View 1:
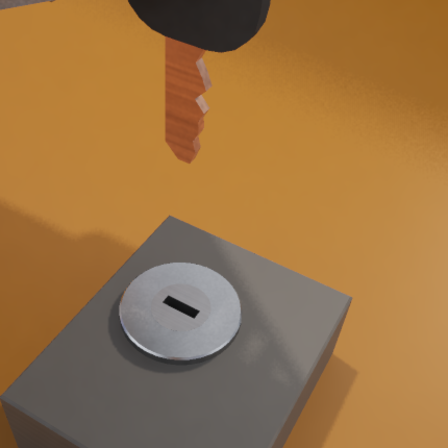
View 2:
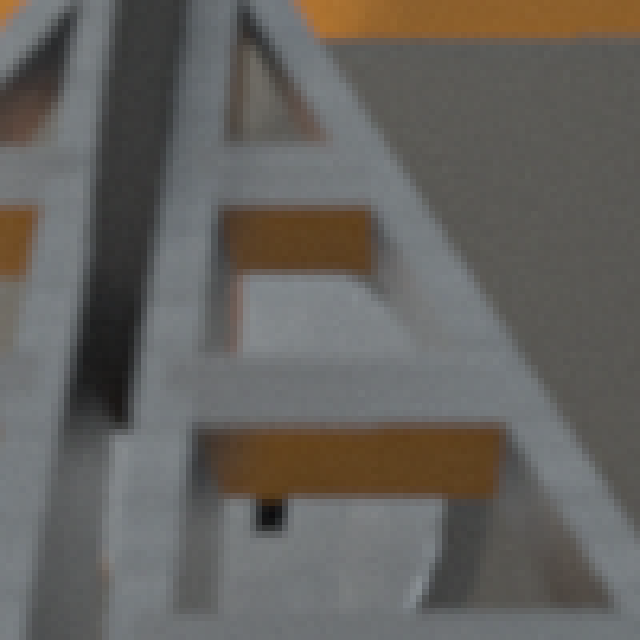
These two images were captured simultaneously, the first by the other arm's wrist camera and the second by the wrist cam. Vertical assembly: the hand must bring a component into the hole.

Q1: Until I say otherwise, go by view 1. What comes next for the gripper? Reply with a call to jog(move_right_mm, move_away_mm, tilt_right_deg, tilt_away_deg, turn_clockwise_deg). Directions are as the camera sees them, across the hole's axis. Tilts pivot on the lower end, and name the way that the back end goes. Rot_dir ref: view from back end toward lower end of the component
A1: jog(0.0, -0.1, 0, 0, 0)
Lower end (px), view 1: [186, 158]
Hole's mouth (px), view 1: [181, 306]
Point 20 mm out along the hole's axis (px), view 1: [183, 248]
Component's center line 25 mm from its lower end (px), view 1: [190, 29]
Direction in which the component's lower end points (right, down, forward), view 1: [-0.05, 0.68, 0.73]
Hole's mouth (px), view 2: [272, 464]
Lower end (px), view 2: [227, 313]
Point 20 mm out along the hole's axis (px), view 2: [255, 403]
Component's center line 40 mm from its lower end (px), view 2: [158, 87]
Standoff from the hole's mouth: 43.9 mm
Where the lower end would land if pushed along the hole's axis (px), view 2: [272, 464]
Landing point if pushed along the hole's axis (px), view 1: [181, 306]
